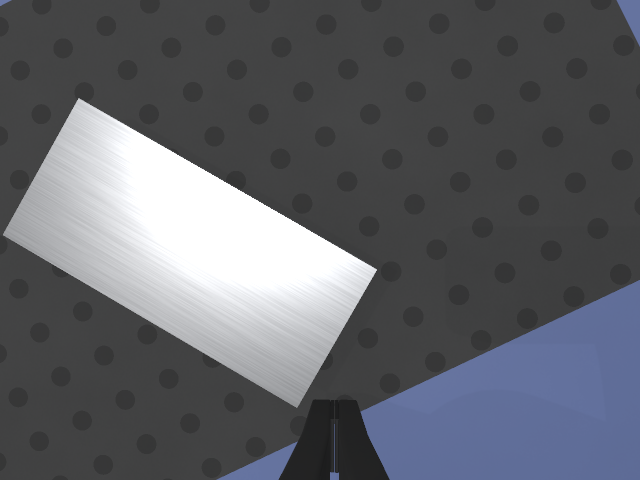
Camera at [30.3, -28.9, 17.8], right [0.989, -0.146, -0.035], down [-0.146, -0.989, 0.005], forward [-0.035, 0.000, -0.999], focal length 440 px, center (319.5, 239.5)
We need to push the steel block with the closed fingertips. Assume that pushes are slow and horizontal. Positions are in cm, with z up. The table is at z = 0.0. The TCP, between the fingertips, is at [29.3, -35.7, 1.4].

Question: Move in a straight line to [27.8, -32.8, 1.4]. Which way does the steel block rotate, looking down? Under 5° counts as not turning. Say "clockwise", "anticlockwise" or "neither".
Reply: neither
